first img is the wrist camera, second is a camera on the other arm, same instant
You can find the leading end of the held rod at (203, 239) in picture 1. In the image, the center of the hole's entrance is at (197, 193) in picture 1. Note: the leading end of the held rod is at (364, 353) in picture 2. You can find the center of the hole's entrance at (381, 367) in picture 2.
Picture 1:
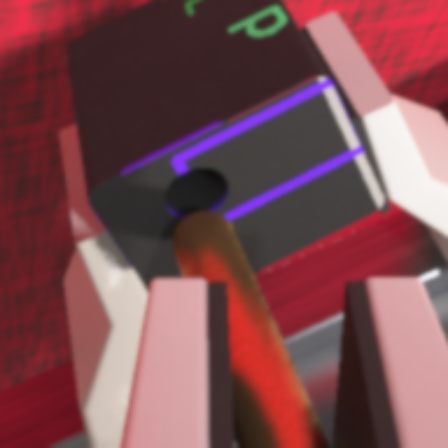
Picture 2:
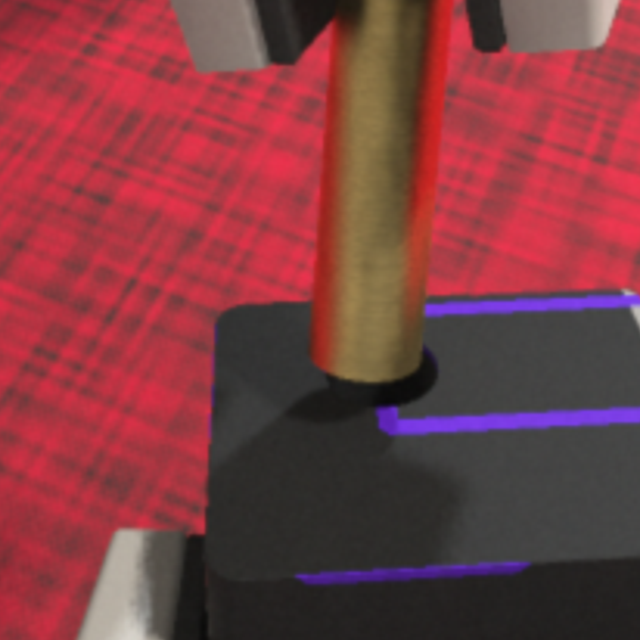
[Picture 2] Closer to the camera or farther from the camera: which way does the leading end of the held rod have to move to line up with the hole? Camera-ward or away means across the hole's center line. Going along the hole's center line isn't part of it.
farther
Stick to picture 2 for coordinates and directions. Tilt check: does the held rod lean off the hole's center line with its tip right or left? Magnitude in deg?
left, 4°
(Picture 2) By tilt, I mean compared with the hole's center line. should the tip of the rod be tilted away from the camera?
yes
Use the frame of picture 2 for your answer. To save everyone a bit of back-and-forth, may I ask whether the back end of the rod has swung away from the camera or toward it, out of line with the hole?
Away
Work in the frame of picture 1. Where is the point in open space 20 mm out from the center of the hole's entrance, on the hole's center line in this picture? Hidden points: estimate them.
(238, 328)
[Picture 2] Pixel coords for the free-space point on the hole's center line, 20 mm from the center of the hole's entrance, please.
(384, 122)
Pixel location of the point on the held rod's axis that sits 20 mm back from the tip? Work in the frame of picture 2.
(387, 68)
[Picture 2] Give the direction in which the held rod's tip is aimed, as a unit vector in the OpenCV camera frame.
[-0.07, 0.98, 0.18]
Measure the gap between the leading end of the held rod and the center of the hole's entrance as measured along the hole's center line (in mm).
4 mm
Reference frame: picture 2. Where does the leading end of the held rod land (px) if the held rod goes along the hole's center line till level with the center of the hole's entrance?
(364, 400)
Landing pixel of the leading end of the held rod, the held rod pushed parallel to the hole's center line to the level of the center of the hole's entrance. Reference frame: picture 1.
(196, 215)
